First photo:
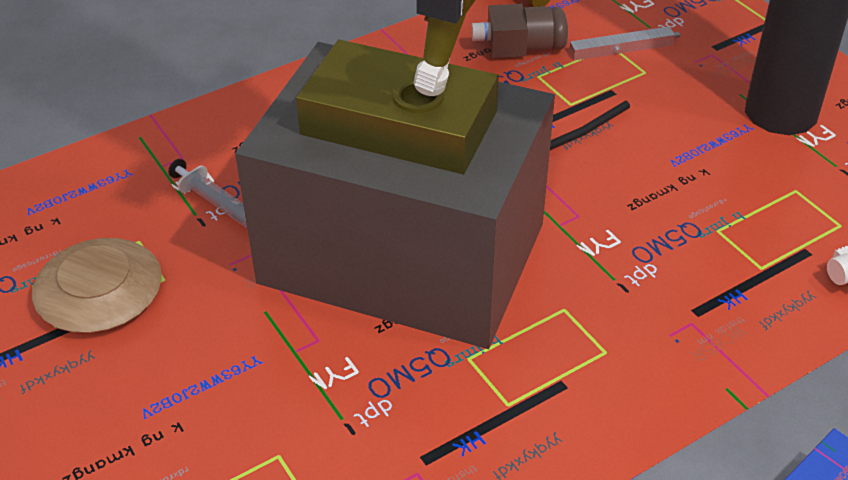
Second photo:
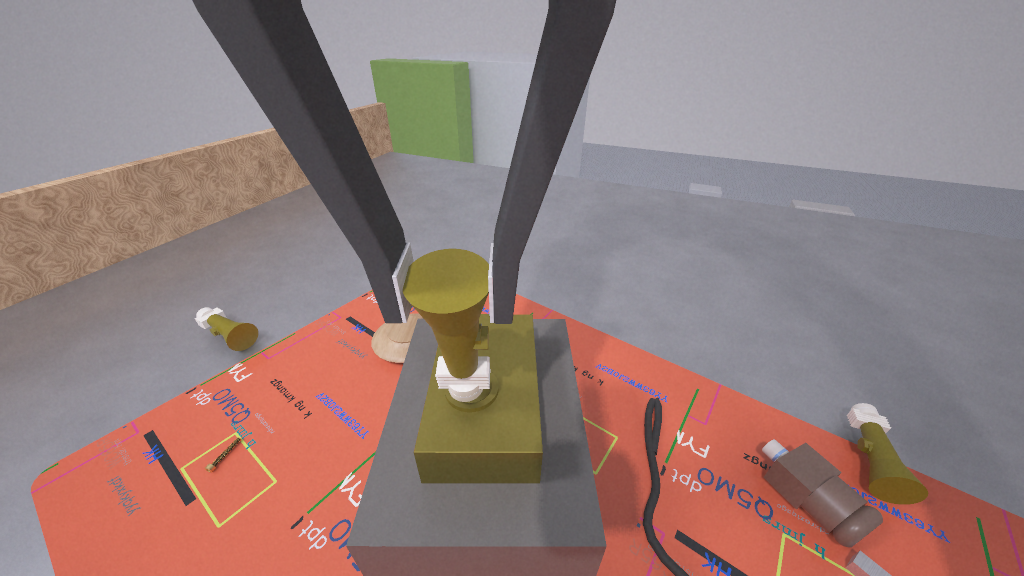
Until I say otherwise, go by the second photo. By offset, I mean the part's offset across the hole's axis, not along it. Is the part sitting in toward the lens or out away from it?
in
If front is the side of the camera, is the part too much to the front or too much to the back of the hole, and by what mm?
Too much to the front, 6.1 mm.
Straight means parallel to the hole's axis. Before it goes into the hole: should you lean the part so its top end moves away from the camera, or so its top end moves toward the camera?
away
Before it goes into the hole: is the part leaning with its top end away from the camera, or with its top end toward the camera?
toward
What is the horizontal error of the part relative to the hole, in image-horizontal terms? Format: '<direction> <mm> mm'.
left 2.5 mm
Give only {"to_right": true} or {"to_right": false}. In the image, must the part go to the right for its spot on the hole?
{"to_right": true}
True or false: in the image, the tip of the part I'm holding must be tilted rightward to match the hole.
False
